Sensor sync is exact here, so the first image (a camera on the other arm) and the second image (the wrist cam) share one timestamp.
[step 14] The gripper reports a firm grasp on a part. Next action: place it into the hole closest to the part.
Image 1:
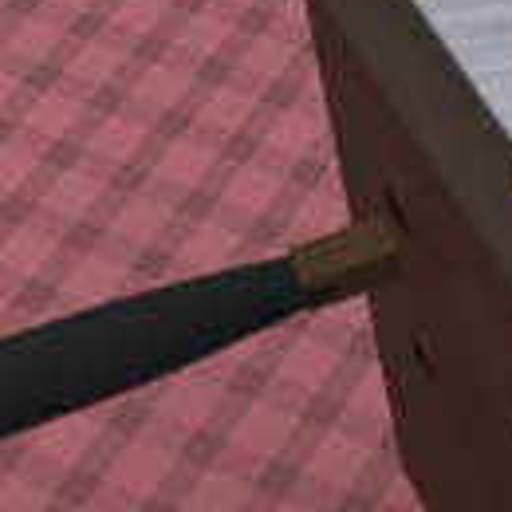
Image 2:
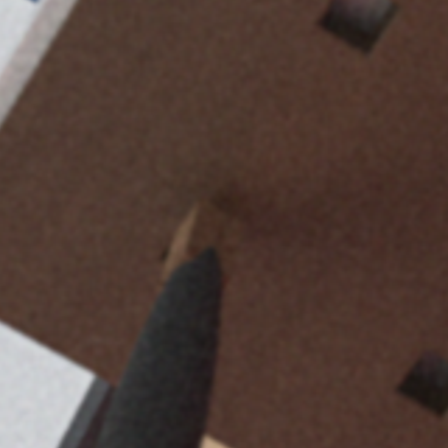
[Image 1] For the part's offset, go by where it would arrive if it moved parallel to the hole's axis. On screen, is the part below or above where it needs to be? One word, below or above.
below

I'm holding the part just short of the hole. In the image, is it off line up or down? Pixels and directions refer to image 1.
down

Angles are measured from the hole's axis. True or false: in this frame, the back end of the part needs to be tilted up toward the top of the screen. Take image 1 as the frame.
False

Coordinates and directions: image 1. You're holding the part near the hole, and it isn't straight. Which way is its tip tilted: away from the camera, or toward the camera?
toward

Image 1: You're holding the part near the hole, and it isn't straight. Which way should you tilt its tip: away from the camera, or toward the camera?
away

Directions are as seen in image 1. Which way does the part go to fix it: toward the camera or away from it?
Away from the camera, 2.6 mm.

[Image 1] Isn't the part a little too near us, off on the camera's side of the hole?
Yes

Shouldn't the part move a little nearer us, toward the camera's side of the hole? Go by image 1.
No
